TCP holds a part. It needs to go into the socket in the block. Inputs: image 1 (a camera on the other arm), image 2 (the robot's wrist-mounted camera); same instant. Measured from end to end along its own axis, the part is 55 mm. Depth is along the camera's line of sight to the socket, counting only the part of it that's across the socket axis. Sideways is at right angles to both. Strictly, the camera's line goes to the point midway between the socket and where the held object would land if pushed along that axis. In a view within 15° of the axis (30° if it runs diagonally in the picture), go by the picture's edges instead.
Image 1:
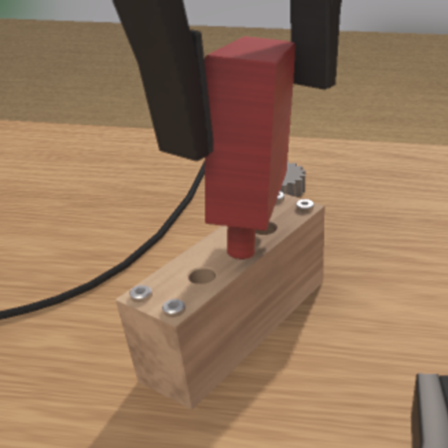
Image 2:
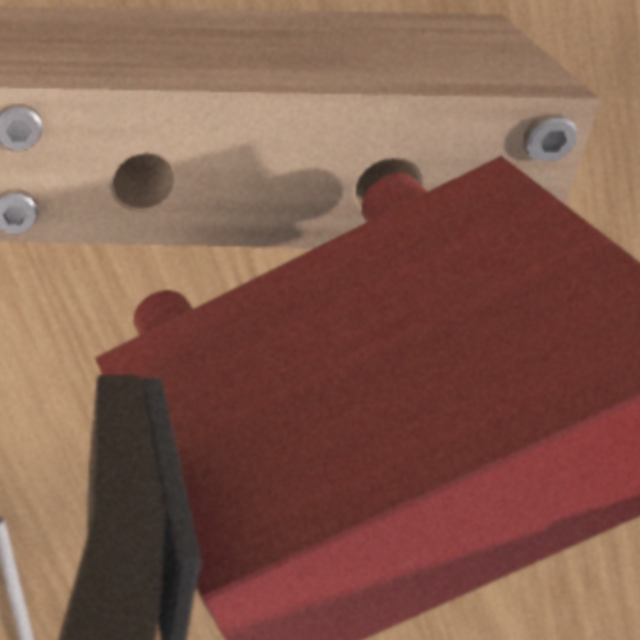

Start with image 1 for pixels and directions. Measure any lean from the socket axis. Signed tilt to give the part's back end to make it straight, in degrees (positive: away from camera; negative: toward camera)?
-8°
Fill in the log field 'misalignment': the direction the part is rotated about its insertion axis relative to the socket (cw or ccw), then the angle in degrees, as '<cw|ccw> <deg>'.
ccw 27
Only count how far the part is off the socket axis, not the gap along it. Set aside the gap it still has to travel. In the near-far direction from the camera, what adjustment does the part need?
Move it farther from the camera.
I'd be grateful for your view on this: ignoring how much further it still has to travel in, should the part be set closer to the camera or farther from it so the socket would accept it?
farther
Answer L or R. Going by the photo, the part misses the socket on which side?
R
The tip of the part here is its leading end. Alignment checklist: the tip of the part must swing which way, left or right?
right
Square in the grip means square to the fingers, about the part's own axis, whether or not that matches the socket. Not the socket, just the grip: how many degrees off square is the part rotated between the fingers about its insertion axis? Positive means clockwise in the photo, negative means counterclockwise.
-27°
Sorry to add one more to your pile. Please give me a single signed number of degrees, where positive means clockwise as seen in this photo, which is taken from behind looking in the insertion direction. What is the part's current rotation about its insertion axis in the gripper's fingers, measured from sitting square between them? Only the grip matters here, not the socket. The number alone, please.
-27
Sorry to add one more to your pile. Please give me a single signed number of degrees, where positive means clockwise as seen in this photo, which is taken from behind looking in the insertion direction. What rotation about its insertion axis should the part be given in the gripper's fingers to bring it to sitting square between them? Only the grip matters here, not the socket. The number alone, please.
27
